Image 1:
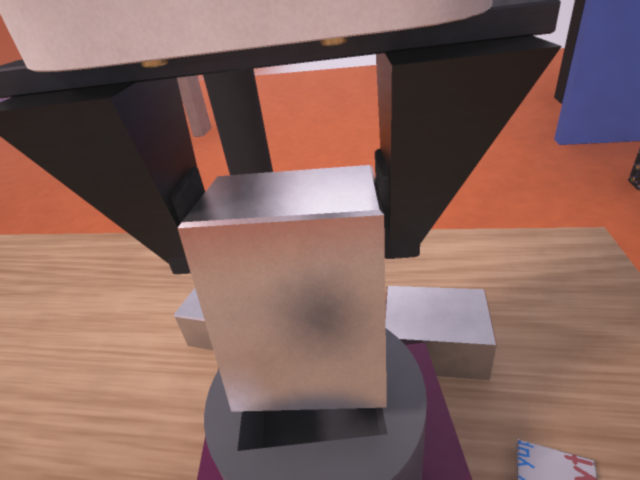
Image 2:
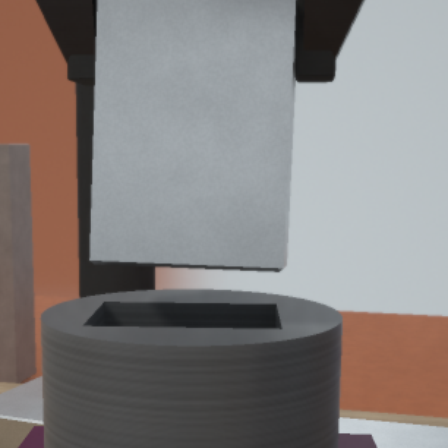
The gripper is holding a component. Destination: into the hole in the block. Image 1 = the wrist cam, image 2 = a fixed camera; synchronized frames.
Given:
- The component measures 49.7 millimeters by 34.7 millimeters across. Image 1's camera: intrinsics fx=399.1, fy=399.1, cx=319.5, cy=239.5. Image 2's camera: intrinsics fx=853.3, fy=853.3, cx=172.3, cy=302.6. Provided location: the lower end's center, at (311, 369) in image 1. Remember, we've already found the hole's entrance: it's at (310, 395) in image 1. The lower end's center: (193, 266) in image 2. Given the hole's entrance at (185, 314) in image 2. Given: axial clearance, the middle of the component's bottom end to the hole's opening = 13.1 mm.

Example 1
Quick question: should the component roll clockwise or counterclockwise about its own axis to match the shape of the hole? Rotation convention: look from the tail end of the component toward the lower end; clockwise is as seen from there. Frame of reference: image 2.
counterclockwise
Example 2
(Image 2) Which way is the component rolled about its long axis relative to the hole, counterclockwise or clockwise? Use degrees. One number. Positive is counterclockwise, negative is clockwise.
-5
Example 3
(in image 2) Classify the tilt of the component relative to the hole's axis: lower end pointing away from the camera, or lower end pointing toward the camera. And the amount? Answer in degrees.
toward, 6°
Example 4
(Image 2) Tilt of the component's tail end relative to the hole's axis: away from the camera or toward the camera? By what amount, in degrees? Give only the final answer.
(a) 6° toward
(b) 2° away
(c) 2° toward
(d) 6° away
d
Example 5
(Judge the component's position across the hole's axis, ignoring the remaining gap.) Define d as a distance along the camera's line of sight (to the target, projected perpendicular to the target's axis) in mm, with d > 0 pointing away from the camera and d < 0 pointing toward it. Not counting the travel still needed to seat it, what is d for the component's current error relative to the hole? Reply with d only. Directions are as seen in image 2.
1.1
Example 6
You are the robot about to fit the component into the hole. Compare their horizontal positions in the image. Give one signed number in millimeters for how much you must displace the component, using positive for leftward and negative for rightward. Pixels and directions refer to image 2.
+2.1 mm
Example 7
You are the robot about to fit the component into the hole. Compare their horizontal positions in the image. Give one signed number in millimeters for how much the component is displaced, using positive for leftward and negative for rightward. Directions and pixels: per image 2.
-2.1 mm
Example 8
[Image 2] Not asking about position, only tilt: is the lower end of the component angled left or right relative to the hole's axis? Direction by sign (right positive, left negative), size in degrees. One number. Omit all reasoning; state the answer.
-2
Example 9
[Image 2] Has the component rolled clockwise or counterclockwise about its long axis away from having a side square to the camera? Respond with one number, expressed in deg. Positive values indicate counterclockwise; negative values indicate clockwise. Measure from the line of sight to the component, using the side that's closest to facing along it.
-8
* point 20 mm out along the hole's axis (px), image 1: (303, 360)
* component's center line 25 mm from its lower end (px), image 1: (303, 314)
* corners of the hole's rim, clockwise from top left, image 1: (247, 363), (370, 349), (387, 434), (237, 451)
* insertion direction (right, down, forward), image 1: [0.11, 0.82, 0.57]
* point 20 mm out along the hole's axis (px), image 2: (186, 241)
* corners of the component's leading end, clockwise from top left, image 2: (94, 264), (121, 261), (283, 268), (279, 272)
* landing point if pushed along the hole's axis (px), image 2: (193, 313)
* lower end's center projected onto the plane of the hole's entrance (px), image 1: (315, 391)
